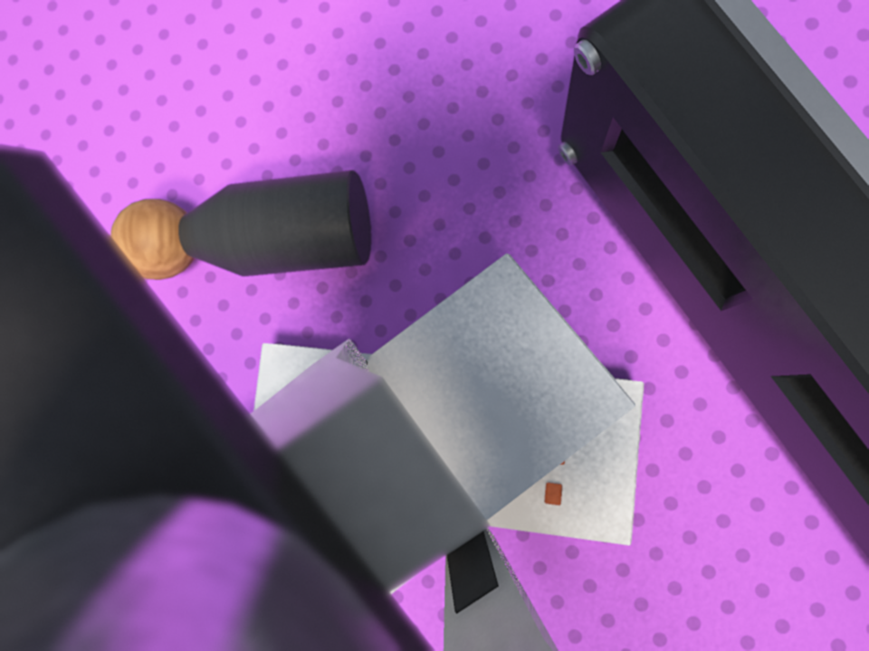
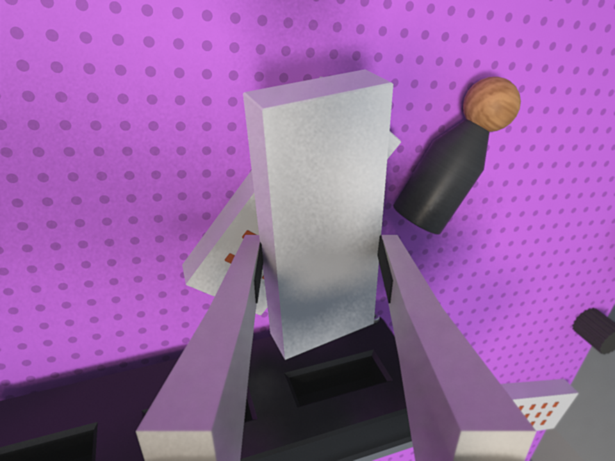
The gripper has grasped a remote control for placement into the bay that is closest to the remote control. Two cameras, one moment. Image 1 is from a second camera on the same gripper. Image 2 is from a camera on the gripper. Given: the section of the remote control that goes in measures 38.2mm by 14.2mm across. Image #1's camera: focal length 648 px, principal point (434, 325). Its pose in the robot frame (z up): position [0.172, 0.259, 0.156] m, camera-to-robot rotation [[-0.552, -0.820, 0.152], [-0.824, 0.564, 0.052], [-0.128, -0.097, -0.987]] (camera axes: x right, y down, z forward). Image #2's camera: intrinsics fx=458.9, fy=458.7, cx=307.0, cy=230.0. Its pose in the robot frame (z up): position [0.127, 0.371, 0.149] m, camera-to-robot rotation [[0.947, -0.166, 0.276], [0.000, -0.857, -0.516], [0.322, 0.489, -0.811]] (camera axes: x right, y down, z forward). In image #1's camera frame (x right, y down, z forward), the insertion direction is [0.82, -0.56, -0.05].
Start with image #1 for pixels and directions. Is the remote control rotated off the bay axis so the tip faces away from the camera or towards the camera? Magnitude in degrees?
5° away
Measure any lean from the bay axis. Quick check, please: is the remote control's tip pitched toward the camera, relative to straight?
No
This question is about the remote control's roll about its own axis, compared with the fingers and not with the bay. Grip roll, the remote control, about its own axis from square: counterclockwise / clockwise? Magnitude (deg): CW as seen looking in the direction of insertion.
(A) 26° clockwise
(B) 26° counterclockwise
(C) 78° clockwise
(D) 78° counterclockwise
B
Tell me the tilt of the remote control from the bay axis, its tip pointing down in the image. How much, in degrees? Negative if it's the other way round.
-3
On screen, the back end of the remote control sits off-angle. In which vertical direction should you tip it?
Up
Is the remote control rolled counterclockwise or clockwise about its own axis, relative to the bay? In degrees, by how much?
7° counterclockwise
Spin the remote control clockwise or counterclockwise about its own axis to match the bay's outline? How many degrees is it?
7° clockwise
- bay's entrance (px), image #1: (669, 218)
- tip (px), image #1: (567, 333)
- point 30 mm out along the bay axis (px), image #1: (544, 303)
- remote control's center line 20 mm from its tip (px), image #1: (488, 393)
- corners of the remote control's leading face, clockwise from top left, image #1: (509, 254), (635, 403), (624, 411), (511, 275)
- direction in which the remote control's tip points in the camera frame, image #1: [0.80, -0.60, 0.03]
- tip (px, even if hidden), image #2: (322, 328)
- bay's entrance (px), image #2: (338, 376)
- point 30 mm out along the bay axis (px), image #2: (340, 324)
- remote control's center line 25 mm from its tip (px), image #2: (321, 281)
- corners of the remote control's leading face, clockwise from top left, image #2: (271, 334), (354, 302), (372, 323), (285, 359)
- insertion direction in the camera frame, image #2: [0.00, 0.86, 0.52]
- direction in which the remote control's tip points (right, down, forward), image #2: [0.03, 0.81, 0.59]
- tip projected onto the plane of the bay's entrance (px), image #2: (321, 381)
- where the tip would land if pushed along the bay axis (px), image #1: (692, 249)
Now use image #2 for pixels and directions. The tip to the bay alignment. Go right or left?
right
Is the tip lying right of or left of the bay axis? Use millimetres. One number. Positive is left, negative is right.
7.1
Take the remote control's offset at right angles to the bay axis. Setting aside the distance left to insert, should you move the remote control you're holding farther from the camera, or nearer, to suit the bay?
Farther
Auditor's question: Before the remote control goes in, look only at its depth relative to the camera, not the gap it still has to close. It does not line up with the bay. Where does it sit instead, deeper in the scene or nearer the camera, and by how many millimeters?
Nearer the camera, 2.8 mm
